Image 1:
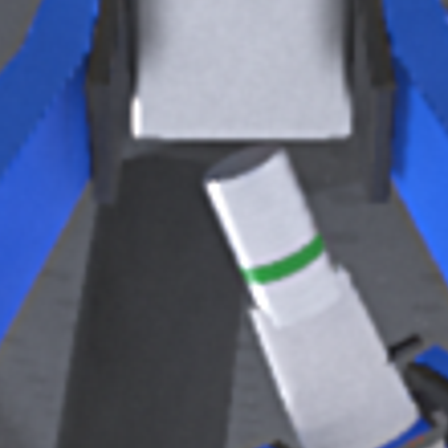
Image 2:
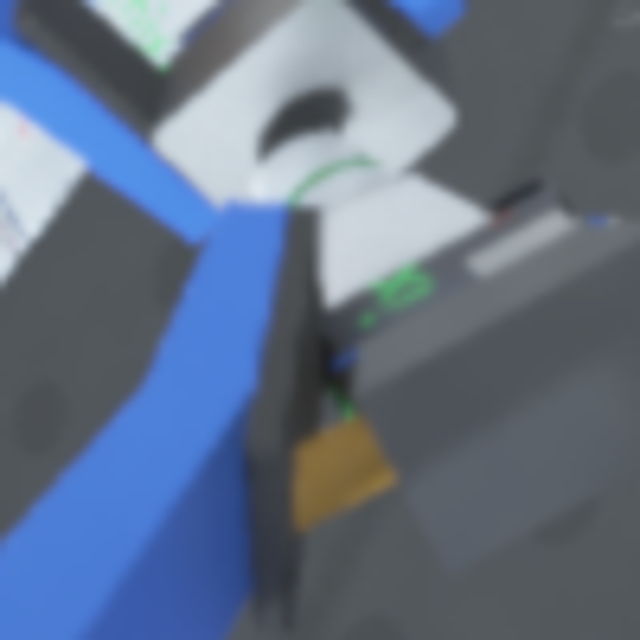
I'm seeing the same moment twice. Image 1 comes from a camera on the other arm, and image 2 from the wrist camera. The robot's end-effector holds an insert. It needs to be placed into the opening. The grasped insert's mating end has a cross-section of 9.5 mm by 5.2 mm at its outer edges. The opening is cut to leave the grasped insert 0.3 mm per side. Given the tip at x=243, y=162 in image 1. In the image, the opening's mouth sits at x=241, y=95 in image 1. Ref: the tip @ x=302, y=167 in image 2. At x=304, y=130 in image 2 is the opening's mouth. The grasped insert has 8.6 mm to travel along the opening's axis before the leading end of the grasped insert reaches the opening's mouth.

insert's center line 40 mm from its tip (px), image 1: x=350, y=410
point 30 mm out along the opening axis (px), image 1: x=241, y=312
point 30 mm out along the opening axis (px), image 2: x=295, y=285
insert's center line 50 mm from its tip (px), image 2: x=470, y=318
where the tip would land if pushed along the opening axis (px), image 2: x=305, y=128
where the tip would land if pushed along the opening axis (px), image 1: x=242, y=95

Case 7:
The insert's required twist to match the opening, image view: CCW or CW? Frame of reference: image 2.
CCW

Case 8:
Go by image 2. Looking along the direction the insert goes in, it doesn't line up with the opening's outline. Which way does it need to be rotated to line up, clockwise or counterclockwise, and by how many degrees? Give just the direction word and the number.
counterclockwise 19

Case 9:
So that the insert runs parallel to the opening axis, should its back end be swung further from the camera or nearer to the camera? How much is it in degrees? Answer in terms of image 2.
further, 14°

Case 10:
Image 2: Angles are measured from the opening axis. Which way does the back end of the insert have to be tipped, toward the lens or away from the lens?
Away from the lens

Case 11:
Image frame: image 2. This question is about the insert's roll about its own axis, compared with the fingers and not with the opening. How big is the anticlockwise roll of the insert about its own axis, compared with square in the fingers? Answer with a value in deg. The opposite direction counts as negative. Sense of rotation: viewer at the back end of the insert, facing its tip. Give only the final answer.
26

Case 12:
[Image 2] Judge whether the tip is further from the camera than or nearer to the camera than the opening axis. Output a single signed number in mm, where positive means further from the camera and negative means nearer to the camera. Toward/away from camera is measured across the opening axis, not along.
-0.2
